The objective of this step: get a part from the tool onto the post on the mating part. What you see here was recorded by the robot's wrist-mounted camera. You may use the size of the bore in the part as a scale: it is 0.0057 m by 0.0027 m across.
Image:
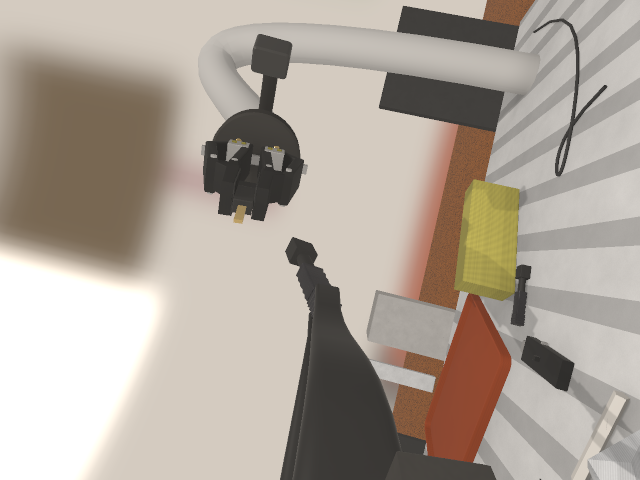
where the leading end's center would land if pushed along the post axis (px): [298, 240]
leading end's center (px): [298, 247]
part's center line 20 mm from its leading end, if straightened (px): [299, 264]
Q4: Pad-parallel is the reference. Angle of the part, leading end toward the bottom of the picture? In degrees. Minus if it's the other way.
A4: 1
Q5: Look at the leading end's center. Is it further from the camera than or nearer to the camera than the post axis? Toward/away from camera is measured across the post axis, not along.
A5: further
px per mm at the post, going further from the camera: 1.6
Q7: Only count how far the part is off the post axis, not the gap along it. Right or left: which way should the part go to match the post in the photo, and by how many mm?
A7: Left, 36 mm
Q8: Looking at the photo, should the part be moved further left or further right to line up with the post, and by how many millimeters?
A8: Further left, 36 mm
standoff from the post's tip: 9 mm
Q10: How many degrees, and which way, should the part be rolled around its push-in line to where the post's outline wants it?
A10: 15° counterclockwise.
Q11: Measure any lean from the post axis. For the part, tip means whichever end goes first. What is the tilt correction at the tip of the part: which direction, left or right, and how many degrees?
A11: Right, 10°
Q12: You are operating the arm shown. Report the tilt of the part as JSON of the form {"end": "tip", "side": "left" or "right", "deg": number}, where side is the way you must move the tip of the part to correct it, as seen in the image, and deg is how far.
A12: {"end": "tip", "side": "right", "deg": 10}
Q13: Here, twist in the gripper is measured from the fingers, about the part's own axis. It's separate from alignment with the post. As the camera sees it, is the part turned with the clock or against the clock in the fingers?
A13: with
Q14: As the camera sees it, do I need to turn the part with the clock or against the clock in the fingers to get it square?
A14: against
